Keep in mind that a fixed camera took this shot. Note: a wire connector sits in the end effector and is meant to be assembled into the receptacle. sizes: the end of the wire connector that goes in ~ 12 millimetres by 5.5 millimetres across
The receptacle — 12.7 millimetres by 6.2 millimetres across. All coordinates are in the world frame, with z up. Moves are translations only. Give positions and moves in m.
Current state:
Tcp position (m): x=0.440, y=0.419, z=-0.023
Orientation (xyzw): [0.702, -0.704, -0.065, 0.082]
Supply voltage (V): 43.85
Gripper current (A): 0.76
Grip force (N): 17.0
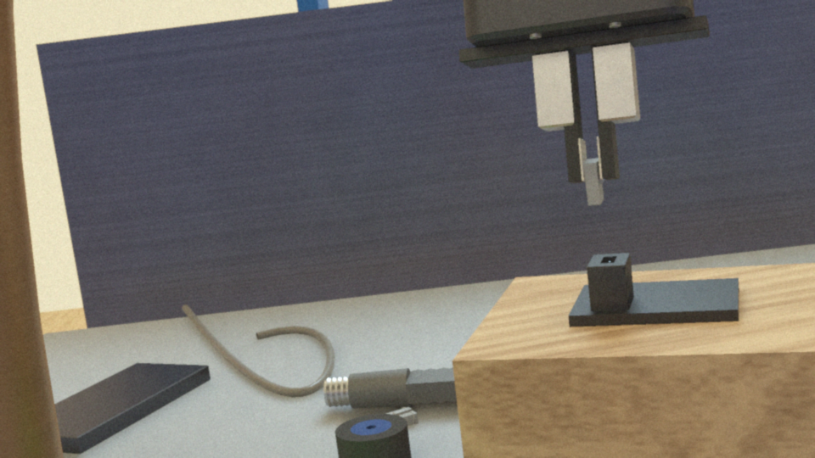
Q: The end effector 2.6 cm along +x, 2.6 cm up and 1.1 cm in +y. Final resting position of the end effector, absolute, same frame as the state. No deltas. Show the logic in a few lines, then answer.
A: Now at x=0.440, y=0.419, z=-0.023
Move by x=0.026, y=0.011, z=0.026
x: 0.440 + 0.026 = 0.466
y: 0.419 + 0.011 = 0.430
z: -0.023 + 0.026 = 0.003
Final answer: x=0.466, y=0.430, z=0.003
